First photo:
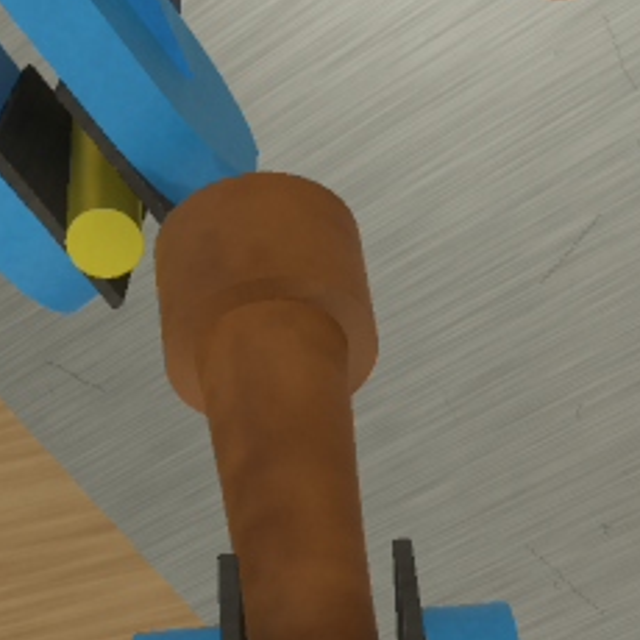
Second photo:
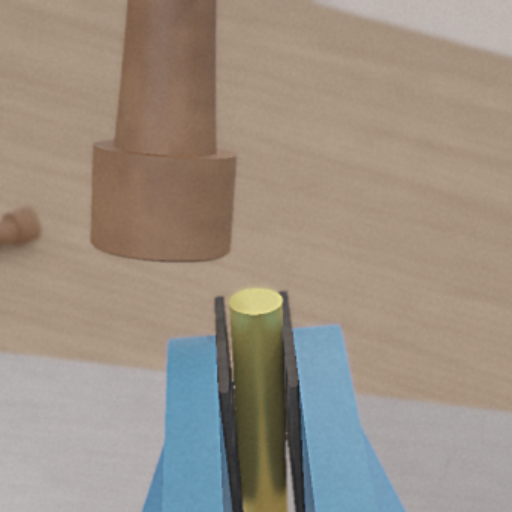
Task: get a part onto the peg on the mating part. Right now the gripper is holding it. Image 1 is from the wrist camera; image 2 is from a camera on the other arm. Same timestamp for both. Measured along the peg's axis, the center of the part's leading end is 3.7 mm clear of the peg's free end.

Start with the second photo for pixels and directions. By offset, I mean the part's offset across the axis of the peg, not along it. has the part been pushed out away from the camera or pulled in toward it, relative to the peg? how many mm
pushed out away from the camera, 5 mm
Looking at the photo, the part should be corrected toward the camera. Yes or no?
Yes
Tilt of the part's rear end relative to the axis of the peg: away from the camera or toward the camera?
away
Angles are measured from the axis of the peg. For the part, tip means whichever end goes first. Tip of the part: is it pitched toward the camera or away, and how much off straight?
Toward, 15°
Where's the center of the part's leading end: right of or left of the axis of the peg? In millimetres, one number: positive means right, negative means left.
-9
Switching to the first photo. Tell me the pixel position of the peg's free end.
[104, 243]
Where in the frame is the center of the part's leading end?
[256, 248]
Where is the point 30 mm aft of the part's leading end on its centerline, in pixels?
[307, 607]
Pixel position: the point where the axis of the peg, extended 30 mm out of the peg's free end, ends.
[98, 491]
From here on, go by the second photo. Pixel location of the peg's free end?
[255, 301]
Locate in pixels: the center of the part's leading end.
[160, 248]
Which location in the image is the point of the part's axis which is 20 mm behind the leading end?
[170, 35]
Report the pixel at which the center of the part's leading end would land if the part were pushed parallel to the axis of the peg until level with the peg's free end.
[164, 281]
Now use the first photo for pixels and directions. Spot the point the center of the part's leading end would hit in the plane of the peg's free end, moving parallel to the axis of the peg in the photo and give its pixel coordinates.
[254, 222]
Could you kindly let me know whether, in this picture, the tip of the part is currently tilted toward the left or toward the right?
The tip is tilted toward the left.
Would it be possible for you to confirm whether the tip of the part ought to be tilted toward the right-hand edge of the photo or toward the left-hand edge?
It ought to be tilted toward the right-hand edge.
